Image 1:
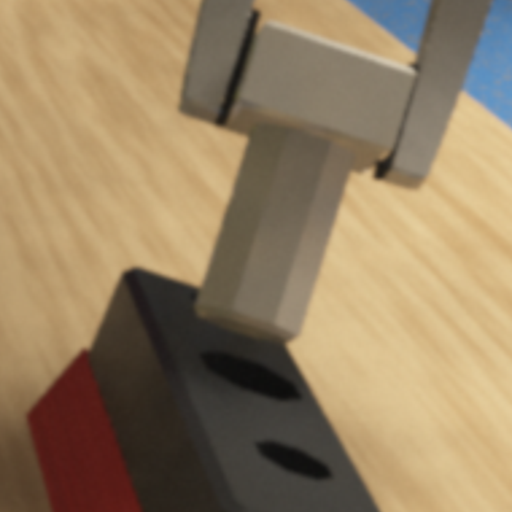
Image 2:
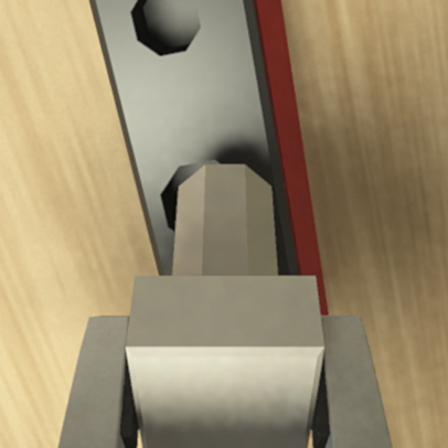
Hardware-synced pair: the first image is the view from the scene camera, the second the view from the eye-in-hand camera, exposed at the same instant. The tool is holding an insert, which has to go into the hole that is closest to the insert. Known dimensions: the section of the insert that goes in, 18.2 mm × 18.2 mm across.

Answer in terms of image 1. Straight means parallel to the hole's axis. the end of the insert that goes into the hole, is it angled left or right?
right

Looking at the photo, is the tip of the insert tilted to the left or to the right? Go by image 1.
To the right.

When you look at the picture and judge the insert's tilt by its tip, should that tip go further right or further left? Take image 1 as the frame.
The tip should go further left.

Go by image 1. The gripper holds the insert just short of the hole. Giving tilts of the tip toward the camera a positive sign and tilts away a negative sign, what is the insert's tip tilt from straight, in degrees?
+21°

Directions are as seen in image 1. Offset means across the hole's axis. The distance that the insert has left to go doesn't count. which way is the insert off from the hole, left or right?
left

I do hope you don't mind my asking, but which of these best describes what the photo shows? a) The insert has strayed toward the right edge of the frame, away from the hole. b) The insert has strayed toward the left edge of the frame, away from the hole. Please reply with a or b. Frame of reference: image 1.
b

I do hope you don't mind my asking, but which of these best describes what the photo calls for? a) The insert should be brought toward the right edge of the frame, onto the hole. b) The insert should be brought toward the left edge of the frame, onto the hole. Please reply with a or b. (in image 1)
a

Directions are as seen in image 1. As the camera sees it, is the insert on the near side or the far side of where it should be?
the near side
